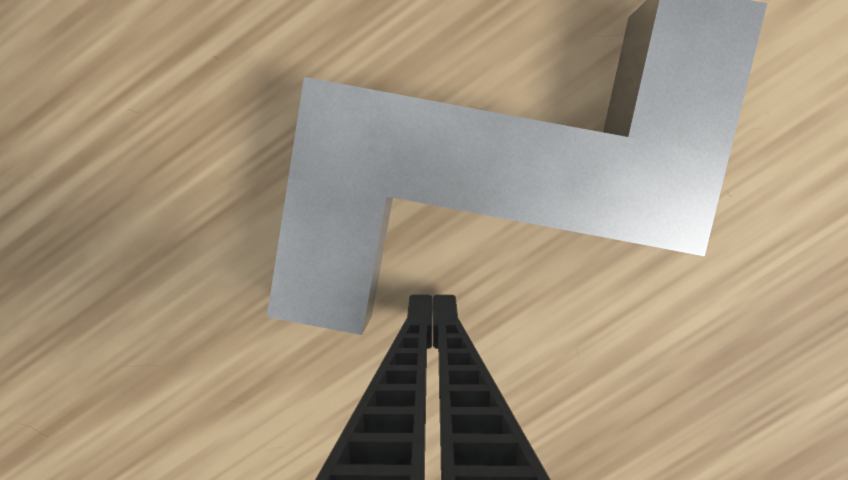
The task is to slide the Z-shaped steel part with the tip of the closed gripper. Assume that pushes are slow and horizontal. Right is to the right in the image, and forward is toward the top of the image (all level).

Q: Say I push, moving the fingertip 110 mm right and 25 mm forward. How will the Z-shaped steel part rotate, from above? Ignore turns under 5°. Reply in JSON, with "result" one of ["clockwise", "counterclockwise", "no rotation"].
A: {"result": "no rotation"}

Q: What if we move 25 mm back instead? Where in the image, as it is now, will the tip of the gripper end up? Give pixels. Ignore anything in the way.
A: [432, 377]

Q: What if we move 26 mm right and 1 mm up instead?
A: [509, 307]
